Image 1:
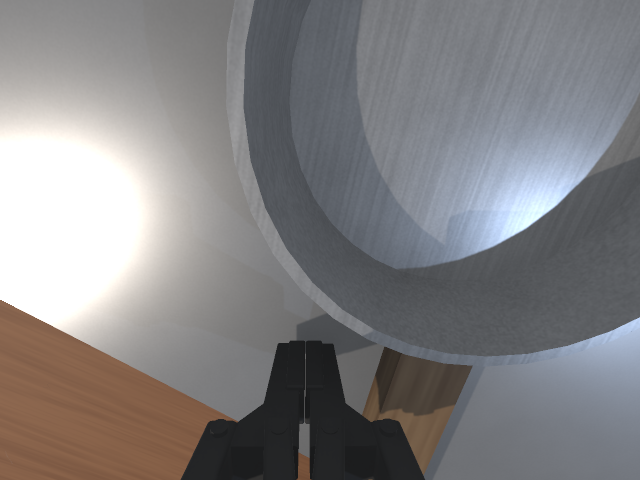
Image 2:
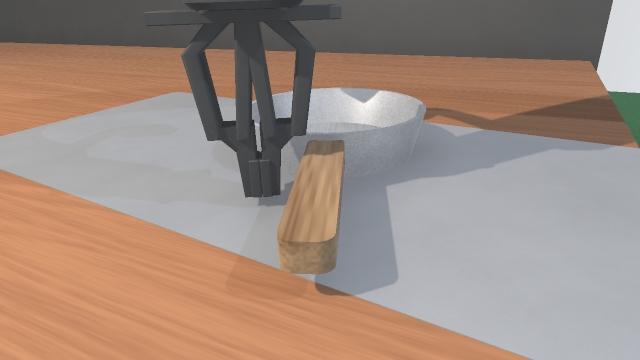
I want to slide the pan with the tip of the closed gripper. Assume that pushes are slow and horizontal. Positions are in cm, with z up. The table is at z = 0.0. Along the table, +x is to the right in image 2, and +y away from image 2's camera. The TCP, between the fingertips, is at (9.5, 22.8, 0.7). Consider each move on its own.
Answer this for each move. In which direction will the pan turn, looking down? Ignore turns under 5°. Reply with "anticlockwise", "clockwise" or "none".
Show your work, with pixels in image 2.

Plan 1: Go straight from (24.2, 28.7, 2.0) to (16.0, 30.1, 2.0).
Center of mass: (332, 138)
Path: (487, 131) to (366, 128)
Looking along the push, its line passes 0.3 cm left of the center of mass.
That leaves almost no lever to turn it.
Answer: none

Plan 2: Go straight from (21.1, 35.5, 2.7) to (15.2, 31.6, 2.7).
Center of mass: (332, 138)
Path: (421, 99) to (352, 114)
Looking along the push, its line passes 0.2 cm left of the center of mass.
That leaves almost no lever to turn it.
Answer: none
